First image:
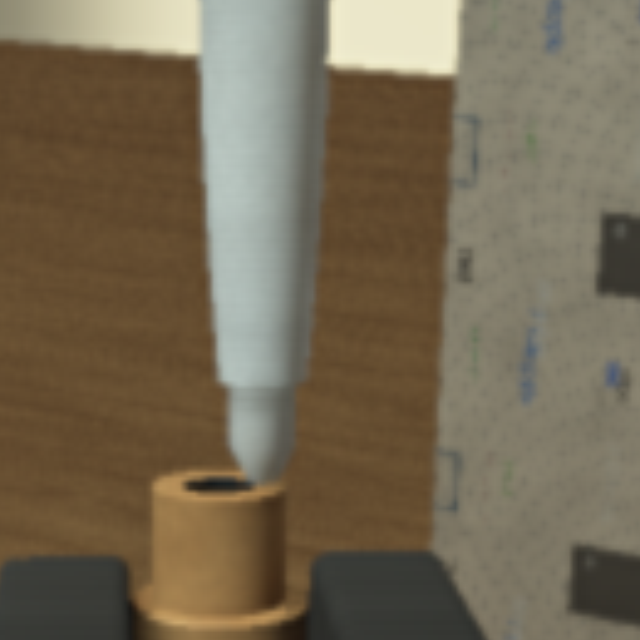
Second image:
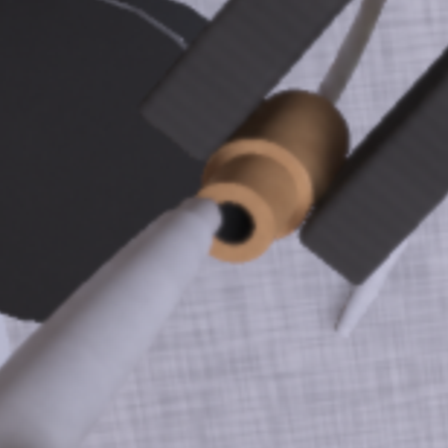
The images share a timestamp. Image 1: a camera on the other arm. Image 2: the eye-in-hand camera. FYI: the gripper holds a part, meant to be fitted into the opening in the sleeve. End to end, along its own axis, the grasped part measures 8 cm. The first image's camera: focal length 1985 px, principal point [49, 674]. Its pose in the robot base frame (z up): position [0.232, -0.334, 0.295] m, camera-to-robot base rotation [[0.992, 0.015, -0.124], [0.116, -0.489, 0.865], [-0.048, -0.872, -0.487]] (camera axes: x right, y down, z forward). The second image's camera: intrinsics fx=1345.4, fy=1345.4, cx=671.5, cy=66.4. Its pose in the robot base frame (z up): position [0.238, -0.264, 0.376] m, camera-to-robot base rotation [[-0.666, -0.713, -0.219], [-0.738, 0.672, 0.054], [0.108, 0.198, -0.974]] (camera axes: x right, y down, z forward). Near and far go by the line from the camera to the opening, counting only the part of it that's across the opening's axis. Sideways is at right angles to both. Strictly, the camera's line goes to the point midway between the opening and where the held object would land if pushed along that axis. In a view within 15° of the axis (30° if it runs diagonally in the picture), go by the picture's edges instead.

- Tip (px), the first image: [262, 481]
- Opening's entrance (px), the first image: [219, 485]
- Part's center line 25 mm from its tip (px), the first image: [264, 88]
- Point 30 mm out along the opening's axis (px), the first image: [220, 7]
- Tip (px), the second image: [207, 206]
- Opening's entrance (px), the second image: [231, 223]
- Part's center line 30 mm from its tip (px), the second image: [72, 366]
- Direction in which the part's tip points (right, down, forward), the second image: [0.04, -0.33, 0.94]
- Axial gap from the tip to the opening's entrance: 0.2 mm
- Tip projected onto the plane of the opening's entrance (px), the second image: [208, 205]
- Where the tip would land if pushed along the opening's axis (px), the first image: [262, 484]
